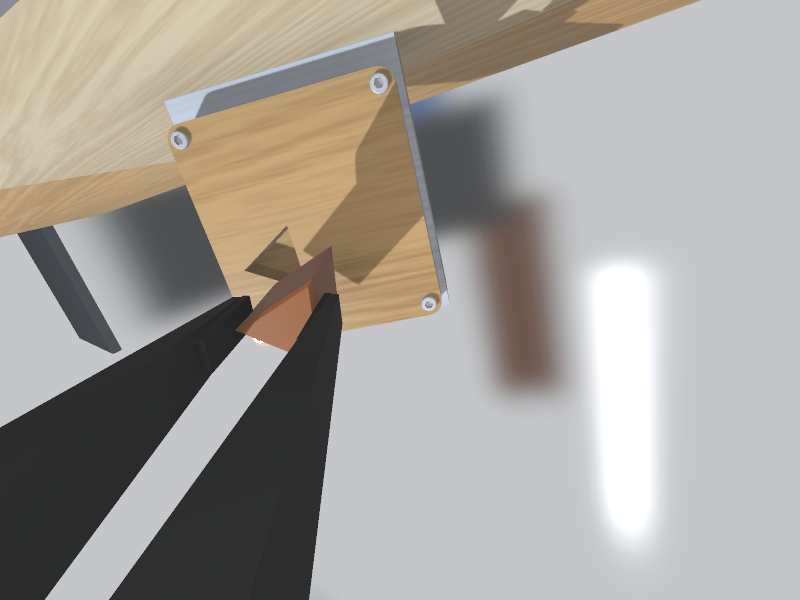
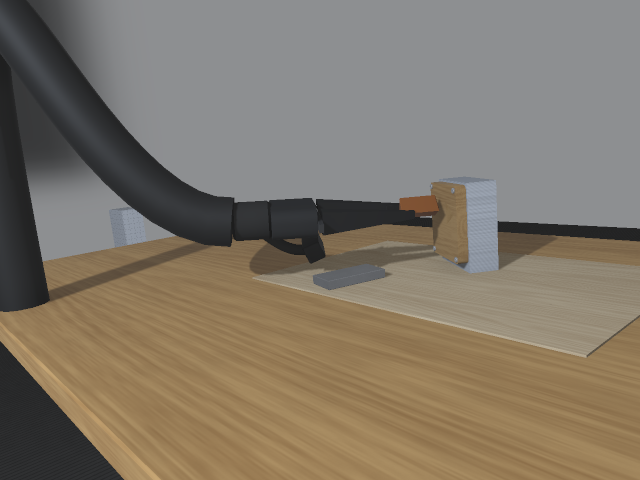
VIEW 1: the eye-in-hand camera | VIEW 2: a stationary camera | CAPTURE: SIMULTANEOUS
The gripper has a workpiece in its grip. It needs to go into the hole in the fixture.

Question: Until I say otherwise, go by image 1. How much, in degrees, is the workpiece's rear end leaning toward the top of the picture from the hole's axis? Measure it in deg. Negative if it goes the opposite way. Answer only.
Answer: +1

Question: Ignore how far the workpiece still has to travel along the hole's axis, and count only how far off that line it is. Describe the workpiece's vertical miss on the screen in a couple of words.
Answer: Too far down

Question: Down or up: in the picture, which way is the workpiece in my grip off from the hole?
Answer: down

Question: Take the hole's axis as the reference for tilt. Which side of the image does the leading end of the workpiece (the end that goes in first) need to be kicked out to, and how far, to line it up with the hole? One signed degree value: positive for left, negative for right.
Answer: -6°

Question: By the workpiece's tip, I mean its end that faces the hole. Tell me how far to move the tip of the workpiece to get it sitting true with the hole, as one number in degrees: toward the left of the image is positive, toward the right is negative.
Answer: -6°

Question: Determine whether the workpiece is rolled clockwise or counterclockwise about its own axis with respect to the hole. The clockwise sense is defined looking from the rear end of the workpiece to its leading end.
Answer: Clockwise
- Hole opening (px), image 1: (279, 262)
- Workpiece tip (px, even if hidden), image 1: (315, 280)
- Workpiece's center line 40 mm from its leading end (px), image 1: (293, 320)
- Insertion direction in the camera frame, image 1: [0.06, -0.37, 0.93]
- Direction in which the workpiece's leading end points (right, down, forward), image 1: [-0.04, -0.35, 0.94]
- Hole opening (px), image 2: (448, 214)
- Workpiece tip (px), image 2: (436, 207)
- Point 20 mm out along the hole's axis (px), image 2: (432, 215)
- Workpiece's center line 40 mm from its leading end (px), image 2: (404, 209)
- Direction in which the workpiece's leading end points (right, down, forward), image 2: [1.00, -0.09, 0.01]
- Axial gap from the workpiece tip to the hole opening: 8.9 mm
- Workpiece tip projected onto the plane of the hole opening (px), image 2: (443, 206)
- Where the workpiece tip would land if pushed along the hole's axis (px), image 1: (321, 273)
